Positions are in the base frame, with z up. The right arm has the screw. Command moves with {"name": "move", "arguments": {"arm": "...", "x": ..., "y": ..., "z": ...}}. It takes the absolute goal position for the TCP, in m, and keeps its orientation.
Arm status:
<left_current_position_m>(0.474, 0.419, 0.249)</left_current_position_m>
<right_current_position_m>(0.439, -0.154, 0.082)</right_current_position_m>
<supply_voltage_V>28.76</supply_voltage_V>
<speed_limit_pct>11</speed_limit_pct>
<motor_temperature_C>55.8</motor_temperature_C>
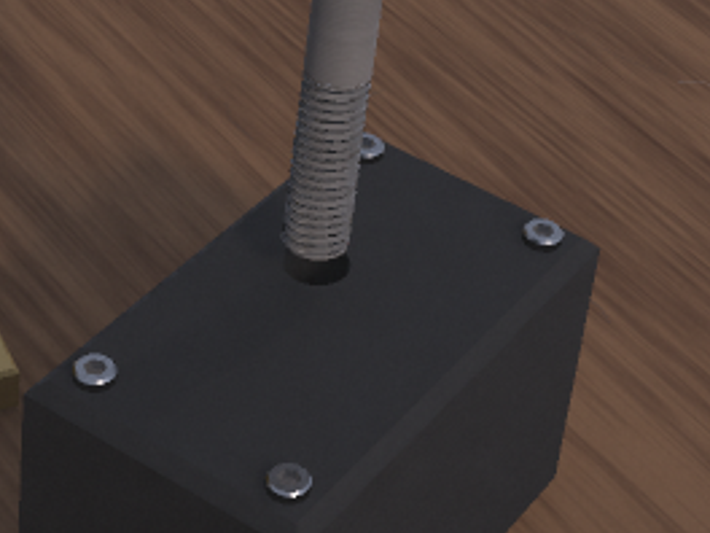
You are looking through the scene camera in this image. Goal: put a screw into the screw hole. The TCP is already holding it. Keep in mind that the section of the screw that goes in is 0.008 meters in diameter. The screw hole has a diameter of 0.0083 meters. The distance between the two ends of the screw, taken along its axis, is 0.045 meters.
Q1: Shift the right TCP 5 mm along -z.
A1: {"name": "move", "arguments": {"arm": "right", "x": 0.439, "y": -0.154, "z": 0.077}}

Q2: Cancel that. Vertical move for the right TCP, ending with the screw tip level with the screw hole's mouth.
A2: {"name": "move", "arguments": {"arm": "right", "x": 0.439, "y": -0.154, "z": 0.076}}
